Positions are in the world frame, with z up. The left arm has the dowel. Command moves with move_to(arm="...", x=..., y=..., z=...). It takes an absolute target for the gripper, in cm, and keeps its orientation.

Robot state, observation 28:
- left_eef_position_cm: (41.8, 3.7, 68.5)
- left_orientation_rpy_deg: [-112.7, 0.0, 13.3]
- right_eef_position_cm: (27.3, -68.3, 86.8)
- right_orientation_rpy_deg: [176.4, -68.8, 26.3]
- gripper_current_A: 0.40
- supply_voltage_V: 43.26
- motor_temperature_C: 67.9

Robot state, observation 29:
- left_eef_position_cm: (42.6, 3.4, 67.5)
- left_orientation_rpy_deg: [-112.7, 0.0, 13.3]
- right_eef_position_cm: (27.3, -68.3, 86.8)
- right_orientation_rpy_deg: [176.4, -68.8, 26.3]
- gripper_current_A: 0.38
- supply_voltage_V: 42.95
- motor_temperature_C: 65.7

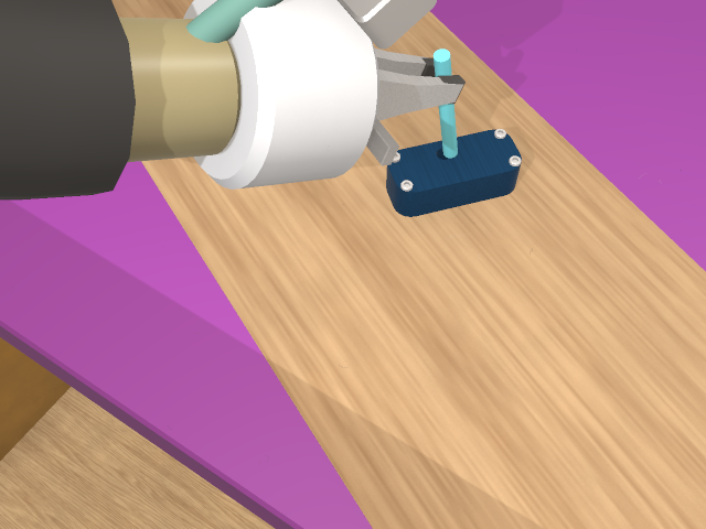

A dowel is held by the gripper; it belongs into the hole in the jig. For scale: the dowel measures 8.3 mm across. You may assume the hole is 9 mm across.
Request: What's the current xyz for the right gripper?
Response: (27.3, -68.3, 86.8)
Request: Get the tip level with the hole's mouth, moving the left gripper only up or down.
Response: move_to(arm="left", x=42.6, y=3.4, z=67.1)
